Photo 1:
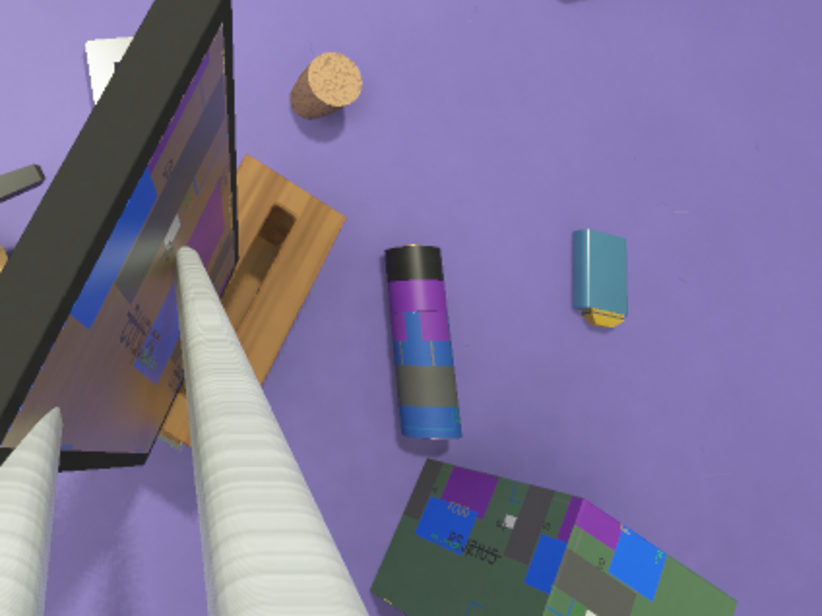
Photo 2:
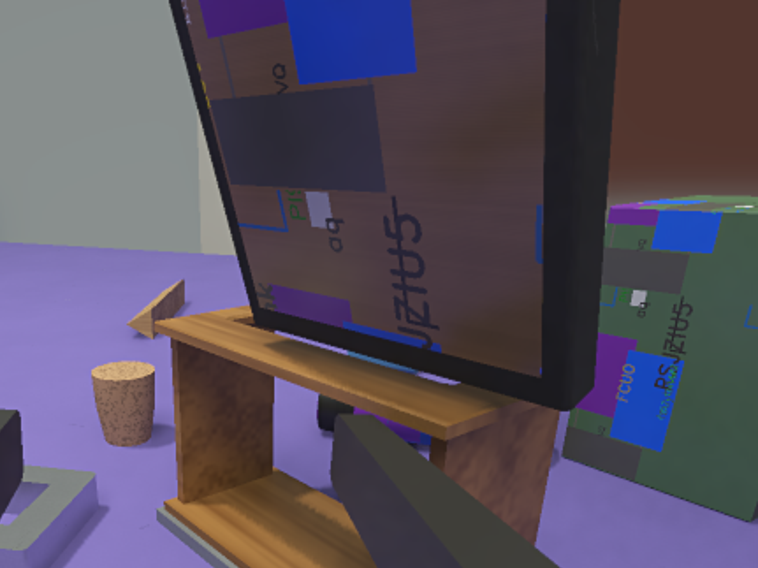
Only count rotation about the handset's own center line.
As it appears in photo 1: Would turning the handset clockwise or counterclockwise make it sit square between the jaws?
counterclockwise
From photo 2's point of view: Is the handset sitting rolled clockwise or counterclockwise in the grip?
clockwise
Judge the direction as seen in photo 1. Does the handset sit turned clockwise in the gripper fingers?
yes
